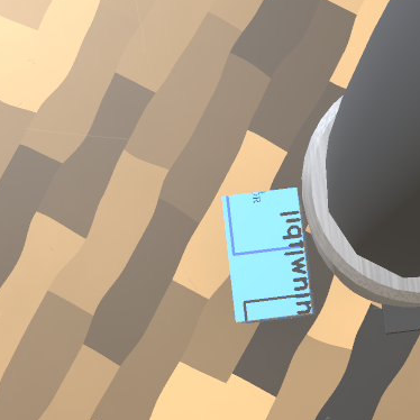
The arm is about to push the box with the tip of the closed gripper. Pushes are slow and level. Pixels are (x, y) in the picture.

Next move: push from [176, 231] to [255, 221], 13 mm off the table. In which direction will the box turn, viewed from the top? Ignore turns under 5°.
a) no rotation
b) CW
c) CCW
b
